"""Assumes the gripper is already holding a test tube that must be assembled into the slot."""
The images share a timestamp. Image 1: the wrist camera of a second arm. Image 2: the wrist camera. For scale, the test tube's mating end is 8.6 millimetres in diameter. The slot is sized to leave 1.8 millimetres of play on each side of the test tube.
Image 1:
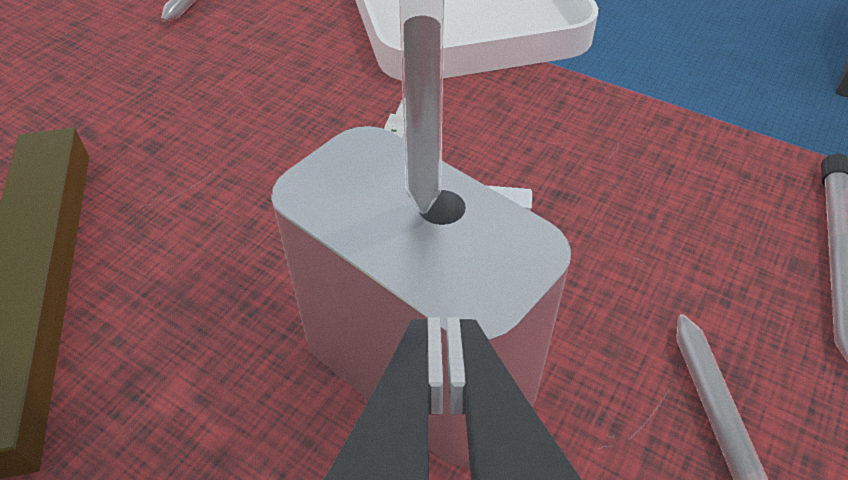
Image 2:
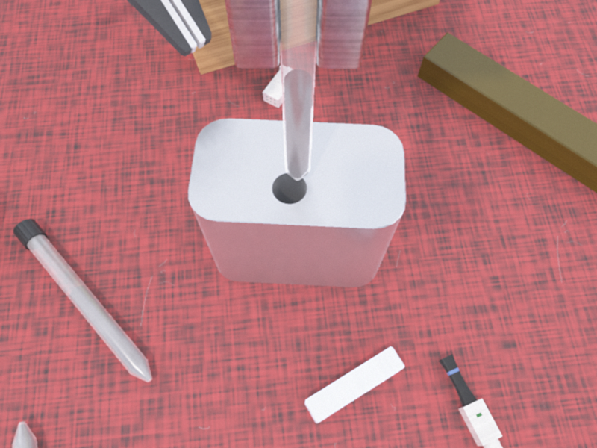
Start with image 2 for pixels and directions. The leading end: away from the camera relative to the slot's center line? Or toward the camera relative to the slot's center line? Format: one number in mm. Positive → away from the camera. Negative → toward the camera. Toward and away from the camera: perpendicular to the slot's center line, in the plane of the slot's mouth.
+3.9
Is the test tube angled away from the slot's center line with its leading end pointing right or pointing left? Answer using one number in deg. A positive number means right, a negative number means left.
0
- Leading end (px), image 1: (423, 210)
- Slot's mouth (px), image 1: (441, 207)
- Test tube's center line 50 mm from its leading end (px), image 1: (422, 38)
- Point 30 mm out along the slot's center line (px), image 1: (443, 114)
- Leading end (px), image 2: (297, 178)
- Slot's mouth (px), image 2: (289, 188)
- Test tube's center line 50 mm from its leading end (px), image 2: (297, 87)
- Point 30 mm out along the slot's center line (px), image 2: (288, 141)
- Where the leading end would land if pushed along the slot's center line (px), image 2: (297, 178)
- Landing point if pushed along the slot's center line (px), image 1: (423, 211)
